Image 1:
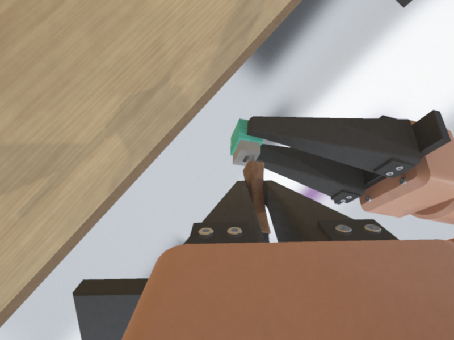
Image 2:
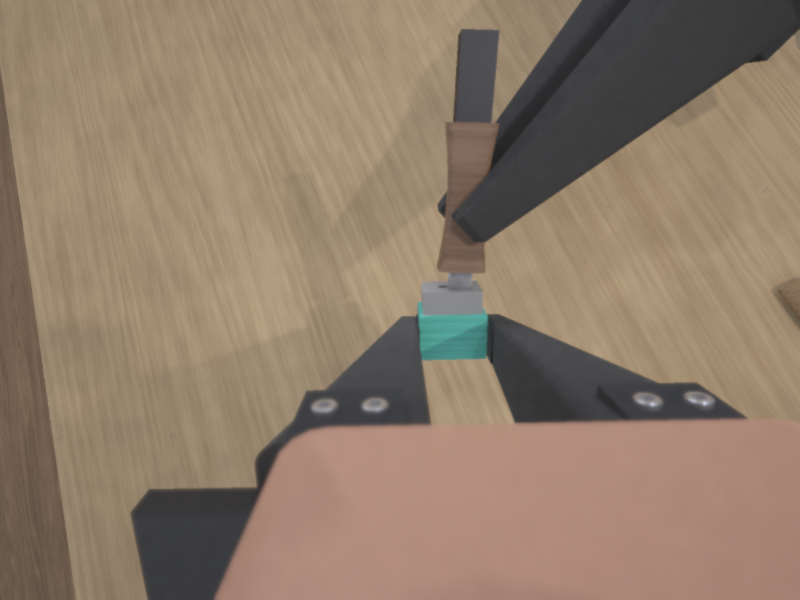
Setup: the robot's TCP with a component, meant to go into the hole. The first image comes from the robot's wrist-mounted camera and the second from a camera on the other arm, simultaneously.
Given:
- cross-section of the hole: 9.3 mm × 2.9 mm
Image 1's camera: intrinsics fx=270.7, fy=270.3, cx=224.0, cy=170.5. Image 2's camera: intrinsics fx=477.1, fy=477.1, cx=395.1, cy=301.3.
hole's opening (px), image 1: (245, 158)
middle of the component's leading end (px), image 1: (252, 158)
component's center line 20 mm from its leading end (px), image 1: (254, 185)
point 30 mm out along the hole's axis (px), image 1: (245, 200)
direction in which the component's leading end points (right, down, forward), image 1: [-0.01, -0.86, 0.51]
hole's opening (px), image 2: (450, 286)
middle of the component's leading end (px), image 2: (459, 288)
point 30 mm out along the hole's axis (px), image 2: (451, 198)
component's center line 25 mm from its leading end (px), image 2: (464, 214)
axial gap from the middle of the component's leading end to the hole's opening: 0.4 mm
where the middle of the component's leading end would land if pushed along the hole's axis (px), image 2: (459, 289)
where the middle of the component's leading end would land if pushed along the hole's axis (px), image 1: (252, 158)
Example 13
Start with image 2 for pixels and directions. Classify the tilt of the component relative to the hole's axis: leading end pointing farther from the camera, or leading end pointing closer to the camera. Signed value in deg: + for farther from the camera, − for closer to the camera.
2
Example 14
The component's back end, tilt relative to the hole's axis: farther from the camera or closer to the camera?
closer
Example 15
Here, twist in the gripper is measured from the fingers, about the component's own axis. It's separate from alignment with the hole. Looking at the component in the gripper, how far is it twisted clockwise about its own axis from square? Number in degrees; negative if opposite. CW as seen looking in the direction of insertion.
15
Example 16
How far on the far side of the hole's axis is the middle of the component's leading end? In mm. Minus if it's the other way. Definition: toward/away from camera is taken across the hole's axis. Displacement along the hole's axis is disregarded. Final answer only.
-3.7
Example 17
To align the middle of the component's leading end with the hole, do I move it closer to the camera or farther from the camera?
farther
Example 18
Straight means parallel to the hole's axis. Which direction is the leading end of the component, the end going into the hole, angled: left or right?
left
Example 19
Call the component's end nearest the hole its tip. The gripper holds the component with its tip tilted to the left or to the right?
The tip is tilted to the left.
